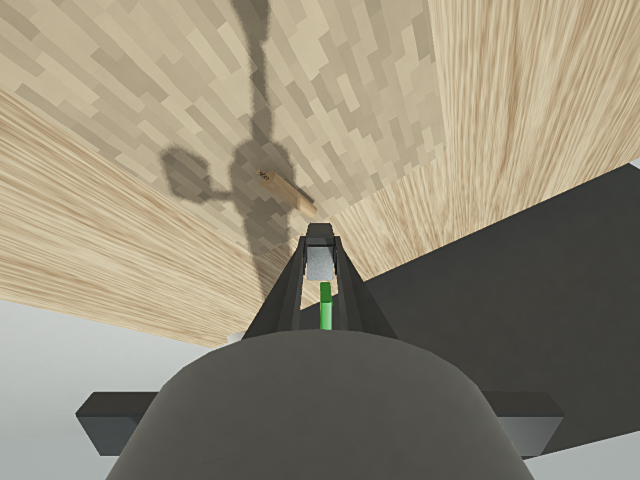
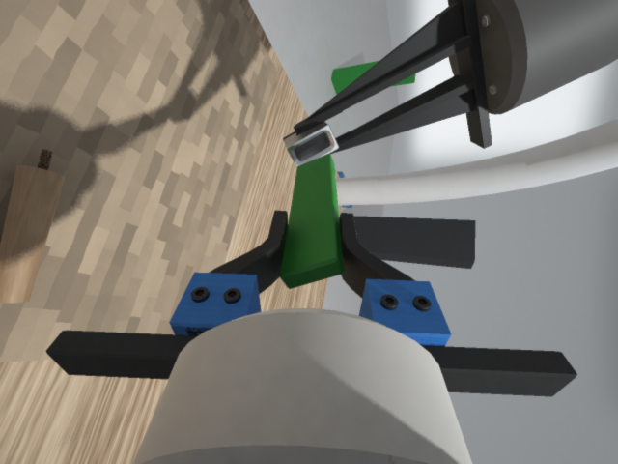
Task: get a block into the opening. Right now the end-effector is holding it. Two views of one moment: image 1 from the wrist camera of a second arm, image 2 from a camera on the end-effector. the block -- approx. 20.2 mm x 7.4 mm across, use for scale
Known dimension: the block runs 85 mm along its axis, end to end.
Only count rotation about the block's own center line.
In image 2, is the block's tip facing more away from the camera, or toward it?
away

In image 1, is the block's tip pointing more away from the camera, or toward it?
toward

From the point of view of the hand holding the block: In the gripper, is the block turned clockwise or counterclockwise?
counterclockwise
